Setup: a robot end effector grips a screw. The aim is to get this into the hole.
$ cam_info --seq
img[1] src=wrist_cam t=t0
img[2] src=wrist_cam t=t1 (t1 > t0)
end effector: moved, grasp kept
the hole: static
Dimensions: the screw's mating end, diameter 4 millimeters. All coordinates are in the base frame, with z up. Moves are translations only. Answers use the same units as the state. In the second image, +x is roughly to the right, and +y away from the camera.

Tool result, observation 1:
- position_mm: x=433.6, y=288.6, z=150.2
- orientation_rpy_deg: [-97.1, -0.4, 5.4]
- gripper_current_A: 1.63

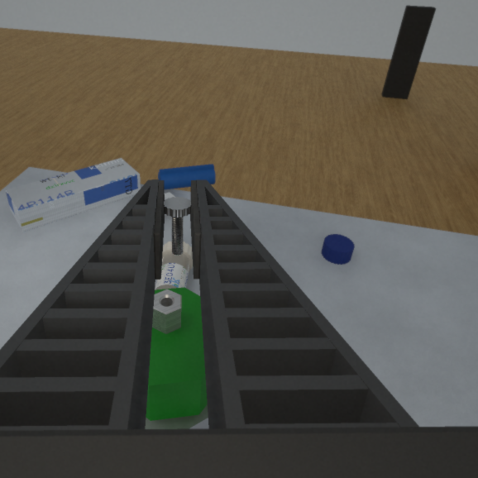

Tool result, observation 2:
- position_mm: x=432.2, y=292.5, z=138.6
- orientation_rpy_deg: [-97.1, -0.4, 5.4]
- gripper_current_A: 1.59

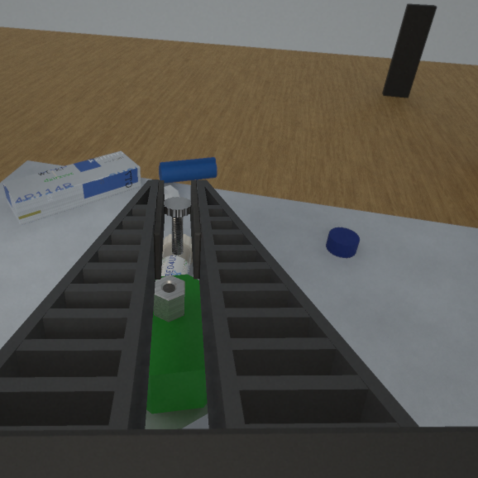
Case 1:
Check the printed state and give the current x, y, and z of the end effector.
x=432.2, y=292.5, z=138.6
